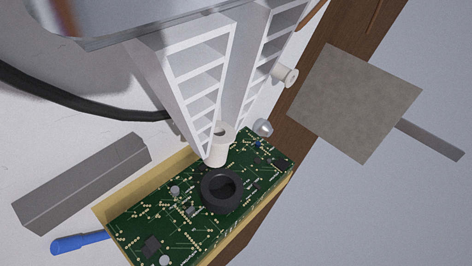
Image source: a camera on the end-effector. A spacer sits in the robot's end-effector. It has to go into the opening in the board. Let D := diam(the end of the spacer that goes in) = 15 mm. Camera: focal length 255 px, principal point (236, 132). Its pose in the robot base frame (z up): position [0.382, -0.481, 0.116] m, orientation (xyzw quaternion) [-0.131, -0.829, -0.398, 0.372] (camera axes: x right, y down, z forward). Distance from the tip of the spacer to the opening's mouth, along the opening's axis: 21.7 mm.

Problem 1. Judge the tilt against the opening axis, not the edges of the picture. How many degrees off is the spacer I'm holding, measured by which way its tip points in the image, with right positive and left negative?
-3°
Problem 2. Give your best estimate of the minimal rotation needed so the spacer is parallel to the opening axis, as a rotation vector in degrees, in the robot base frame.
[-1, 0, 6]
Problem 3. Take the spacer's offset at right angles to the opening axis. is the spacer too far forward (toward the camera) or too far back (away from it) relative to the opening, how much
too far back, 6 mm
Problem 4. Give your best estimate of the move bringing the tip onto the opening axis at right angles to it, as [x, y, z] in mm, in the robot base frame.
[0.1, 0.0, 9.3]
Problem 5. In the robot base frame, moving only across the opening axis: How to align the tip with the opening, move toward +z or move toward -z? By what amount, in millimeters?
+z, 9 mm
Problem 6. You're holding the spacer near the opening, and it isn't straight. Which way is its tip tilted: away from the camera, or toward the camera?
toward
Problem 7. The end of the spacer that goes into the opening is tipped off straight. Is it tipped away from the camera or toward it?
toward
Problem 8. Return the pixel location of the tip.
(214, 158)
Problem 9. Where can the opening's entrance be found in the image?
(222, 186)
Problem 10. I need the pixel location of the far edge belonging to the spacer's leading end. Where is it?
(215, 149)
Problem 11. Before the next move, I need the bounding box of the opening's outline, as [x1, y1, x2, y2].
[208, 174, 235, 198]
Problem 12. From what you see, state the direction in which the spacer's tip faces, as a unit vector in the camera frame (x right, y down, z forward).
[-0.17, 0.73, 0.66]
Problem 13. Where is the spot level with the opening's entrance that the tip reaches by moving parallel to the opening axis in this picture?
(212, 177)
